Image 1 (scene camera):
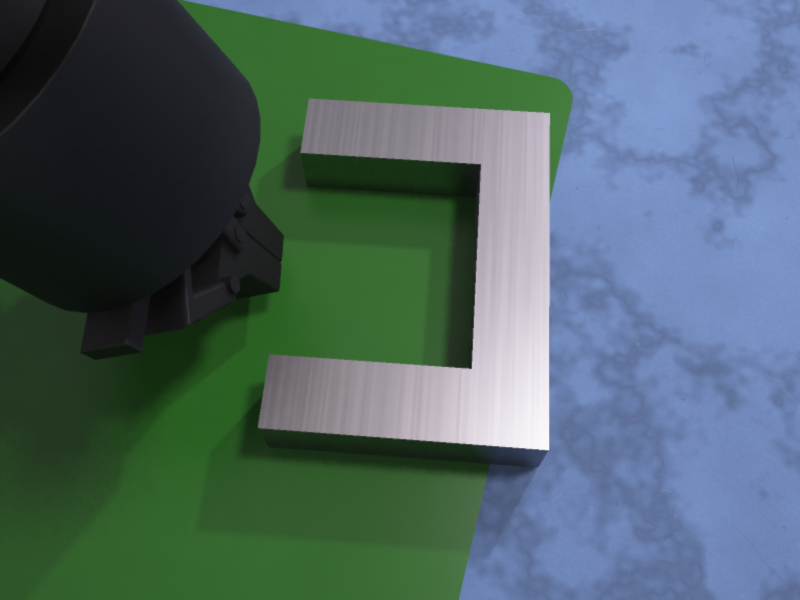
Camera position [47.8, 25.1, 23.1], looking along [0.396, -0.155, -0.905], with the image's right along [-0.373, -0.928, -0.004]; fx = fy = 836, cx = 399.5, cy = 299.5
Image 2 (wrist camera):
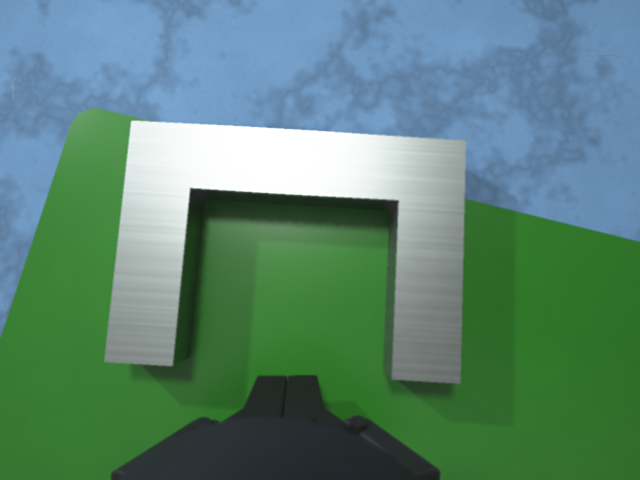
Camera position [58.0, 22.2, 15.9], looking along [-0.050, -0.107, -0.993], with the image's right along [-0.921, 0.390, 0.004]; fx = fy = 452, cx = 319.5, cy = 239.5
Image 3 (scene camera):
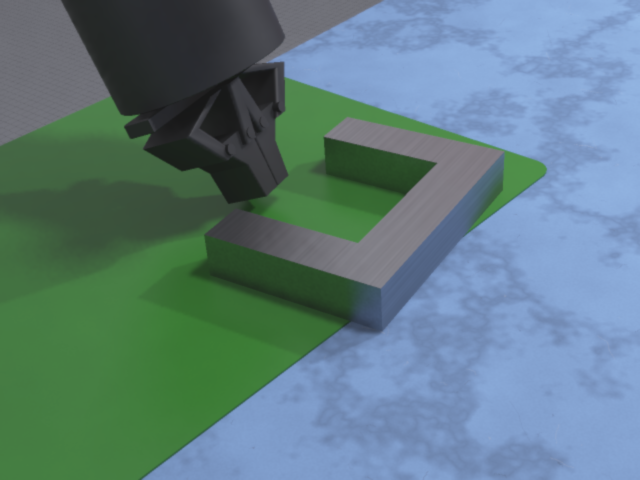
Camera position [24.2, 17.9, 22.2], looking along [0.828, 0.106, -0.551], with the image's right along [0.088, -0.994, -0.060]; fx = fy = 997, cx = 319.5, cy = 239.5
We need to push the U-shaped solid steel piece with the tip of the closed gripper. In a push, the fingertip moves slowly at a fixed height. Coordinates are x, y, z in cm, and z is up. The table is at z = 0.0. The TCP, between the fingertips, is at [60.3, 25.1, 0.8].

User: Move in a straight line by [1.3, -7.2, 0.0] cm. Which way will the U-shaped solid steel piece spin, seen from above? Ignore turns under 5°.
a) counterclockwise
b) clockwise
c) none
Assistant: b

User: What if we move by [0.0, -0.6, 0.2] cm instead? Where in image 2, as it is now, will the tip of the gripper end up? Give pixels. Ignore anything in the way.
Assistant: [280, 389]

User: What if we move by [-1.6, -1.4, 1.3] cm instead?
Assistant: [315, 351]

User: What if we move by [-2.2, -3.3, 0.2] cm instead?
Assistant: [310, 283]
